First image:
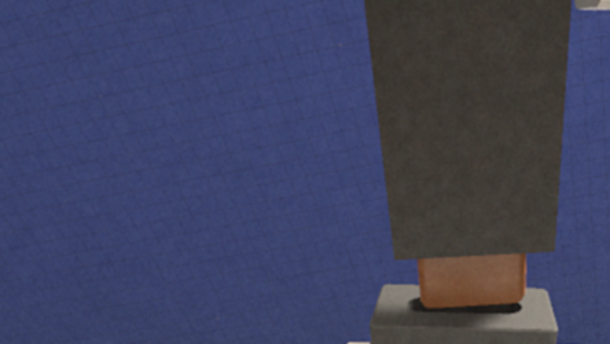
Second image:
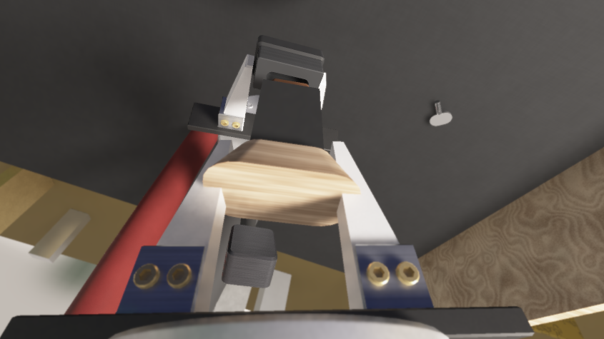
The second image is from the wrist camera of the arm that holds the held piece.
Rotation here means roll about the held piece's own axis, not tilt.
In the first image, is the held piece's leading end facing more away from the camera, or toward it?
away
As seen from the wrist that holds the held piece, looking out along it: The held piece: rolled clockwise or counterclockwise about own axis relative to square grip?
clockwise
